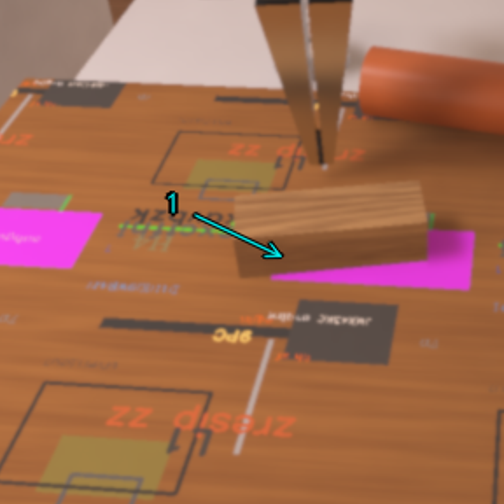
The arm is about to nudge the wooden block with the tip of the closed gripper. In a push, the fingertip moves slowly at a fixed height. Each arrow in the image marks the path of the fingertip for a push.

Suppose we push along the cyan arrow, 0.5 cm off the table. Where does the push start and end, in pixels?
From (195, 215) to (280, 255)

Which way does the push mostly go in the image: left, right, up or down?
right

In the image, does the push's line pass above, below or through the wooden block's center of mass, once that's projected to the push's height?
Below it

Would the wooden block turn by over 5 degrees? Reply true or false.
true
